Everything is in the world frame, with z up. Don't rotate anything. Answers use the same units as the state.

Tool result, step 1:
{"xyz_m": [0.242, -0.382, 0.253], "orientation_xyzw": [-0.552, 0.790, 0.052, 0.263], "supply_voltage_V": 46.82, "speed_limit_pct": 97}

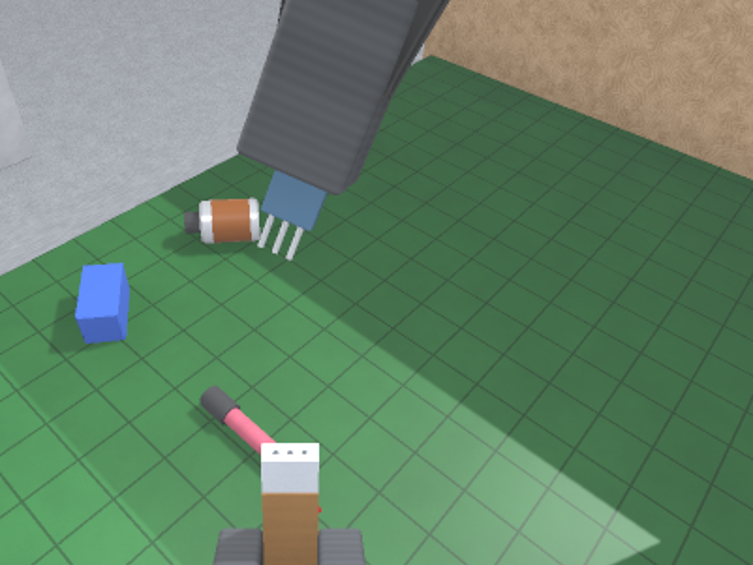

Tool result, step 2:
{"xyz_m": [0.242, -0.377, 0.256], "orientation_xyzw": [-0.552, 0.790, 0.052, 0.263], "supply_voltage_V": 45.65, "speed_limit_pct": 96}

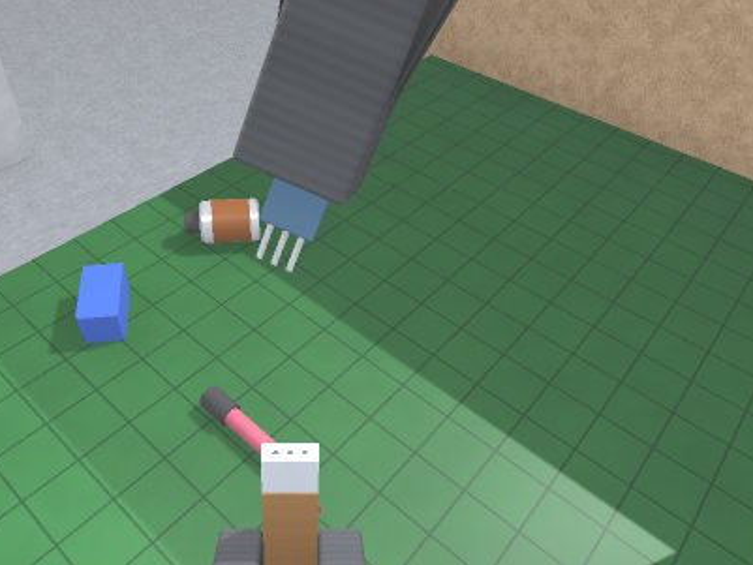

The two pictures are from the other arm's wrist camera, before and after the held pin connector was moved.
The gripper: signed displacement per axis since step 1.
[0.000, 0.005, 0.003]

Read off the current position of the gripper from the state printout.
[0.242, -0.377, 0.256]

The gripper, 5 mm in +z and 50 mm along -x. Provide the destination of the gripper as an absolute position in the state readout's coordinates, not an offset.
[0.192, -0.377, 0.261]
